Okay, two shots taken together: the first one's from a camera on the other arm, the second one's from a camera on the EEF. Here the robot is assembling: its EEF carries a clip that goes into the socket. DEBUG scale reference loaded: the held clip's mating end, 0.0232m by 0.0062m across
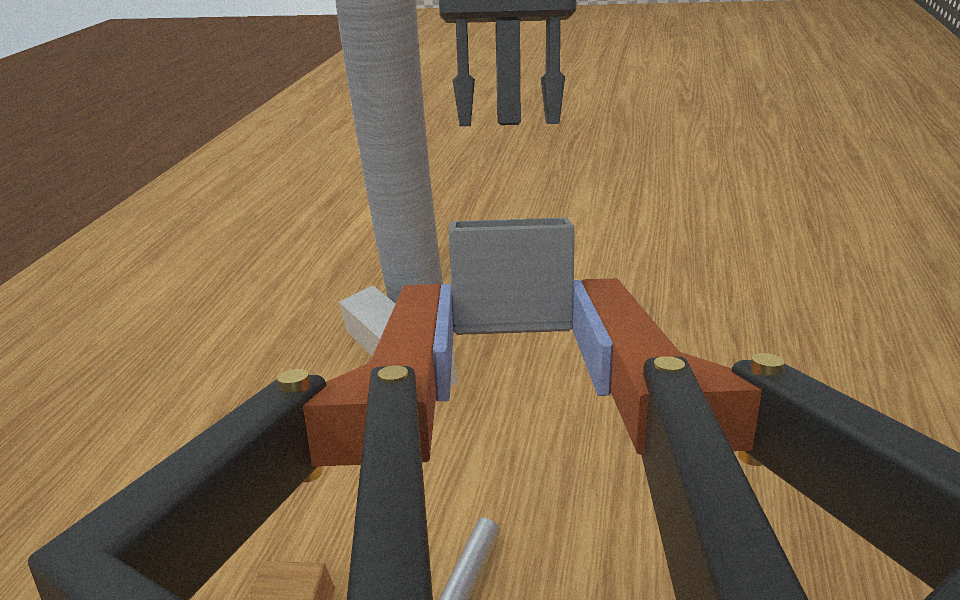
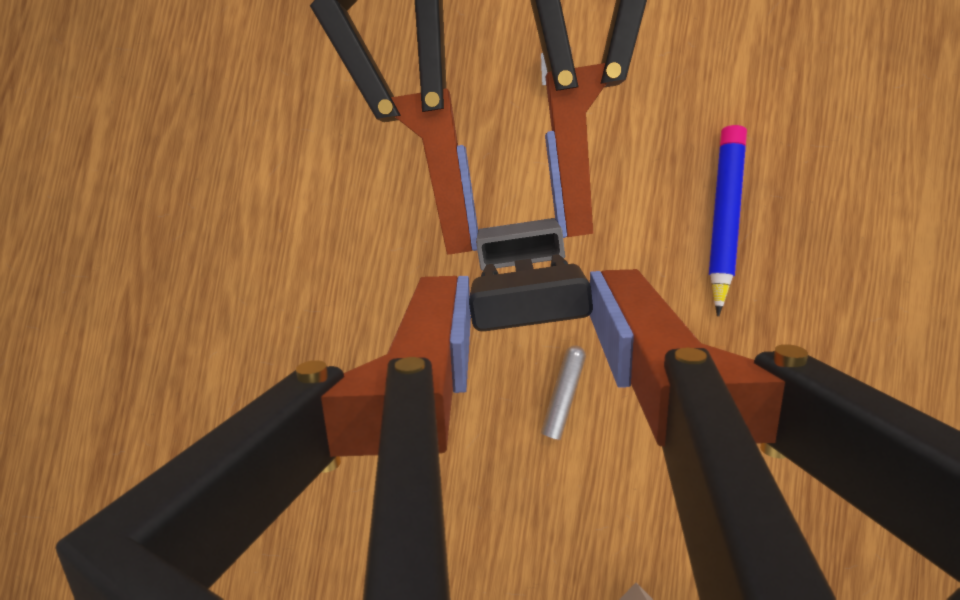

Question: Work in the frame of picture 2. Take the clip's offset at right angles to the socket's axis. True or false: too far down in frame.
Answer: True
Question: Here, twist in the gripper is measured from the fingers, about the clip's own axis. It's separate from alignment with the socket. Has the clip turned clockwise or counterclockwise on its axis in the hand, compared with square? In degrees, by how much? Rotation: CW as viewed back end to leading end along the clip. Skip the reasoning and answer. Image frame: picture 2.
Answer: Counterclockwise, 6 degrees
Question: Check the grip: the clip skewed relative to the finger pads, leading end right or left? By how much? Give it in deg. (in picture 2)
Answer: Right, 1 degree
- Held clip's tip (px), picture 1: (508, 124)
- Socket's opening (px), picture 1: (510, 223)
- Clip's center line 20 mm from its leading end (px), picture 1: (507, 22)
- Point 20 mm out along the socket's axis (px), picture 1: (509, 128)
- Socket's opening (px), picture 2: (520, 249)
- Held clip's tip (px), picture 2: (524, 270)
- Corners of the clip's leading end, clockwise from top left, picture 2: (485, 264), (559, 254), (562, 275), (488, 286)
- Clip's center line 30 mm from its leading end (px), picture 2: (529, 297)
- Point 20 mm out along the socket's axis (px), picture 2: (523, 261)
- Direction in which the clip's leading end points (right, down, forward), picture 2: [0.02, -0.26, 0.97]
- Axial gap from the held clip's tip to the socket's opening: 21 mm
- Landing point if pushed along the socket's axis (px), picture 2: (521, 256)
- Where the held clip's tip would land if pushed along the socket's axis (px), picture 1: (510, 221)
